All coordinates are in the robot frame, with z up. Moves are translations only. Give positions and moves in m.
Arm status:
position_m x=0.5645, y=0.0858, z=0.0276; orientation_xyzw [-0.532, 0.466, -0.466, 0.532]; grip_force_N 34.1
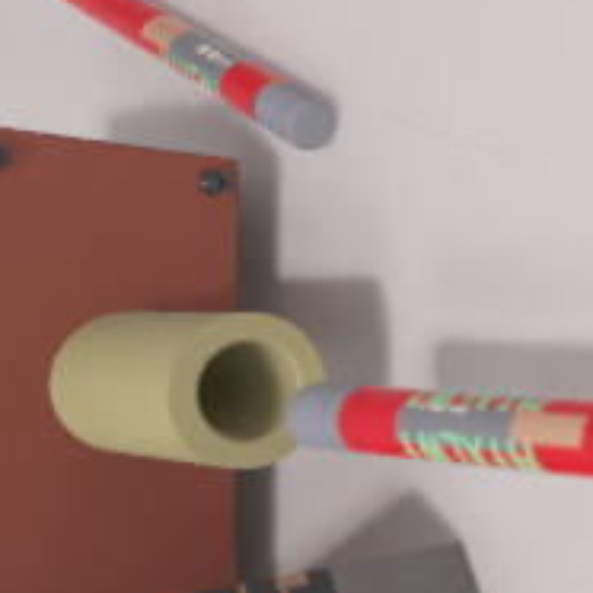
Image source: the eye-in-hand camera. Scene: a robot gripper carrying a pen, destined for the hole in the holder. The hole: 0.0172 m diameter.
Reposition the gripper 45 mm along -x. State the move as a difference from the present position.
x=-0.0450, y=0.0000, z=0.0000
